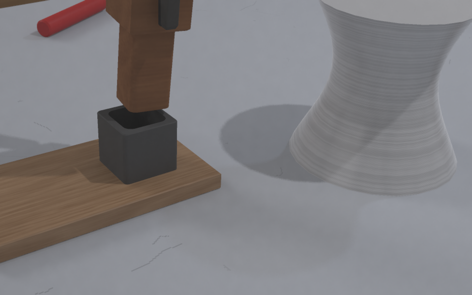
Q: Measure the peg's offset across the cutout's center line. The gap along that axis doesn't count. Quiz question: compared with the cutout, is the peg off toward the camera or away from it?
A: Away from it
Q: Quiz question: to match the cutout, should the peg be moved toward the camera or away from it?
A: Toward it
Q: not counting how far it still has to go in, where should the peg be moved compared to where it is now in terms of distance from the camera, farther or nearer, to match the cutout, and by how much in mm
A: nearer, 5.1 mm
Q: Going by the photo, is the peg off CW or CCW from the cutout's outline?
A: It's off 6° CW.
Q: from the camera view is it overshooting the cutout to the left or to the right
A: to the right
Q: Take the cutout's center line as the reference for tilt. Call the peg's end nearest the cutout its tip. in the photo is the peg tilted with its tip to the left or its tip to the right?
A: left
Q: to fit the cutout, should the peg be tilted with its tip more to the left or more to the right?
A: right
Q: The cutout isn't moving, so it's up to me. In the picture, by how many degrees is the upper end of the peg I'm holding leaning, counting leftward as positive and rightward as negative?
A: -4°
